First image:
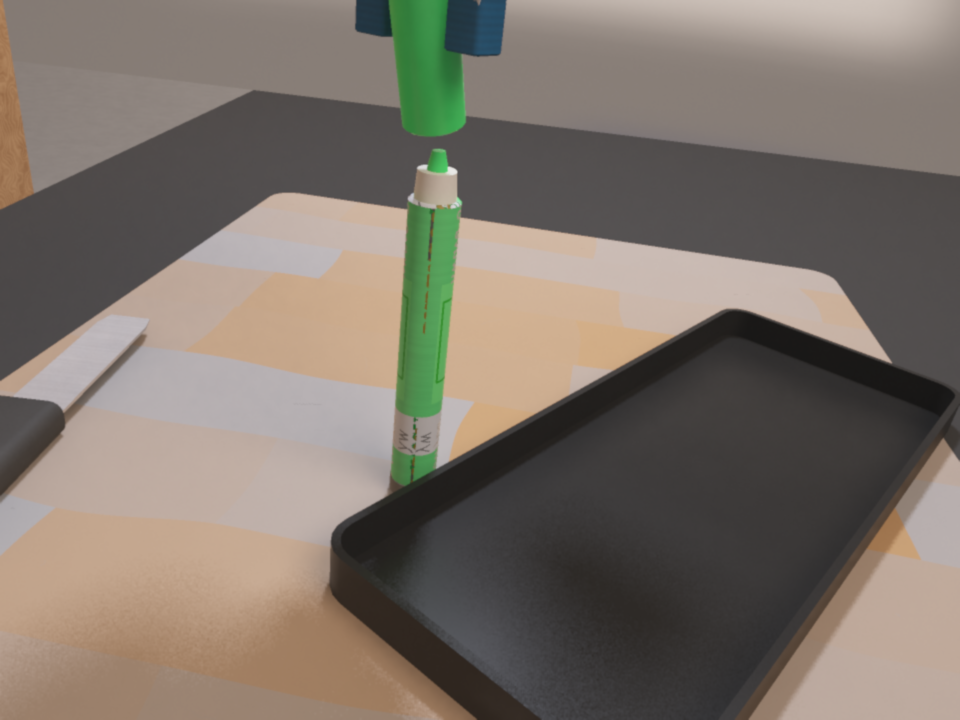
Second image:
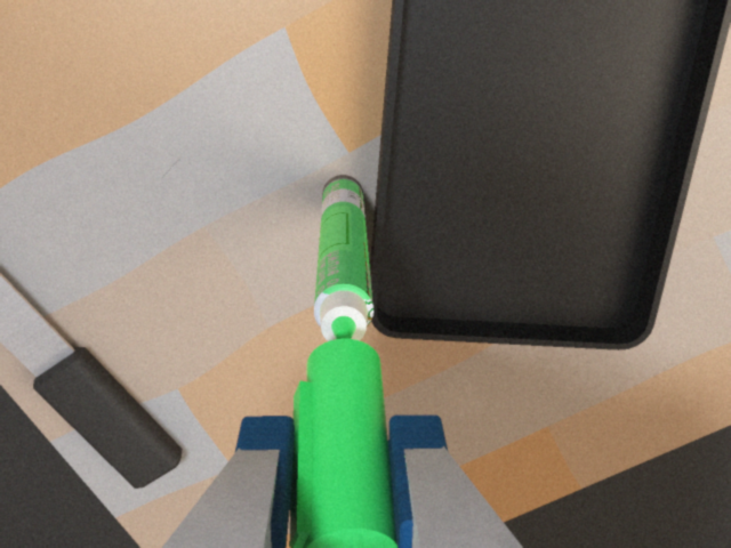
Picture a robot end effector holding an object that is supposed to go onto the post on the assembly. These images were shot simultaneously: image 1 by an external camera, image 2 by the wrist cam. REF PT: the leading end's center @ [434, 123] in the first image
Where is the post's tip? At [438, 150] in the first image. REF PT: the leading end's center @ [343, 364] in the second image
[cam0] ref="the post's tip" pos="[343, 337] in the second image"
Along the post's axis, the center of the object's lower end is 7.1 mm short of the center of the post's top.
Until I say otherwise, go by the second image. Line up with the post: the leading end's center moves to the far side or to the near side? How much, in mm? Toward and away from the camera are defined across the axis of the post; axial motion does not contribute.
2.7 mm to the near side
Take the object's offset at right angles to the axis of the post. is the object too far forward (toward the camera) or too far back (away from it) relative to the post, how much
too far back, 2.7 mm
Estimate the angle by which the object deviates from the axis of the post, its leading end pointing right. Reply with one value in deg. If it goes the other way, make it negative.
-1
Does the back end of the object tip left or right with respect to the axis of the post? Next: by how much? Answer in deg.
1 degree right
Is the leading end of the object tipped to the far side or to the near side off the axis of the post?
Near side
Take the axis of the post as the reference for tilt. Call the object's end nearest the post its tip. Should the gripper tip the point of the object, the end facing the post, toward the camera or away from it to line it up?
Away from it
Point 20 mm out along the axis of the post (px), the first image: [445, 67]
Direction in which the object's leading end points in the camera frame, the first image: [0.04, 0.76, 0.65]
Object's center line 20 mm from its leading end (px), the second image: [346, 440]
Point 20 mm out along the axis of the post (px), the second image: [344, 386]
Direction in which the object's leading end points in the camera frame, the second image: [-0.05, -0.62, 0.79]
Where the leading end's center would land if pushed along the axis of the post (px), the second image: [343, 348]
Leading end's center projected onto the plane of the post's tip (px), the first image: [431, 151]
